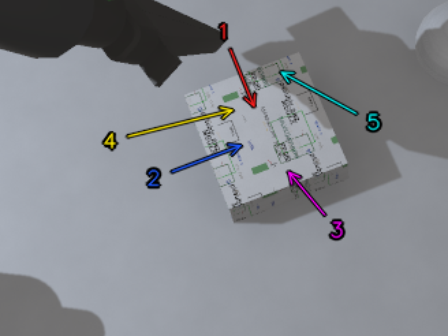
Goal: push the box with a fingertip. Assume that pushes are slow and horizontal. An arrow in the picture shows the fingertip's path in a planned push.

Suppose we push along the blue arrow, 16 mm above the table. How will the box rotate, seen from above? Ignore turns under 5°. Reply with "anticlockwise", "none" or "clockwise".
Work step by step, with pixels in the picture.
The push goes from (172, 171) to (240, 145).
In the picture, it goes mostly right.
The center of mass is at (266, 136).
The push's line passes through the center of mass.
Pushing right, through the center of mass, slides it with almost no turn.
Answer: none
